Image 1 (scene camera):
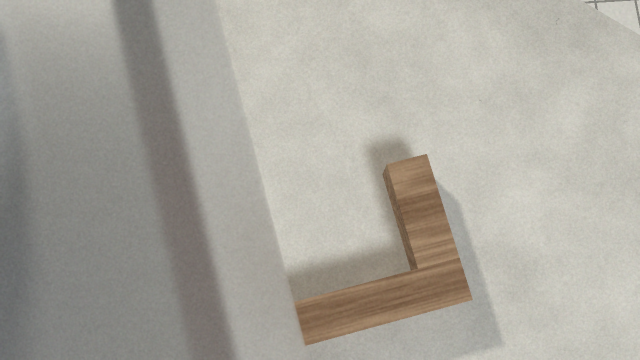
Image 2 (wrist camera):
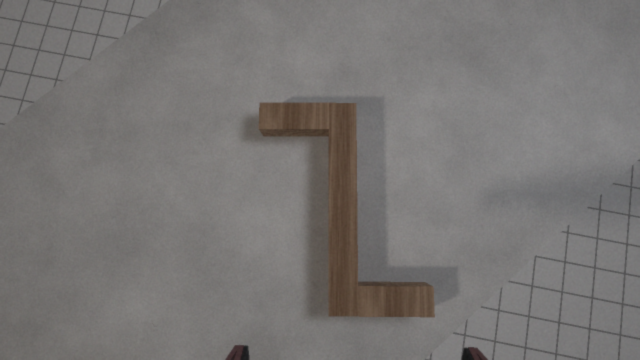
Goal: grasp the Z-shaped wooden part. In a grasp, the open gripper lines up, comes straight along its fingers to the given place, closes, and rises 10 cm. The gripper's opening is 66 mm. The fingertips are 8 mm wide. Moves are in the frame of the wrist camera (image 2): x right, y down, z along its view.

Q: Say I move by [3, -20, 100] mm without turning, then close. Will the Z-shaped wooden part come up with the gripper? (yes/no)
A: yes

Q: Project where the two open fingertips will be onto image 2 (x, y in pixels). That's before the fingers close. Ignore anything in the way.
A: [288, 238] and [398, 238]

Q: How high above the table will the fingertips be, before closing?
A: 9 mm

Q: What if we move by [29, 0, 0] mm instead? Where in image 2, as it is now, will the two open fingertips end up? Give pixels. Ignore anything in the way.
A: [340, 354] and [552, 356]

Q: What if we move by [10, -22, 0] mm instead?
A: [281, 284] and [493, 286]

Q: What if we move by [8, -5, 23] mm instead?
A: [284, 309] and [458, 311]

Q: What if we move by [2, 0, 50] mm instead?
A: [275, 299] and [420, 300]

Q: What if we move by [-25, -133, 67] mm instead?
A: [226, 24] and [356, 24]

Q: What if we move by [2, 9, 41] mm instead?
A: [272, 327] and [426, 328]
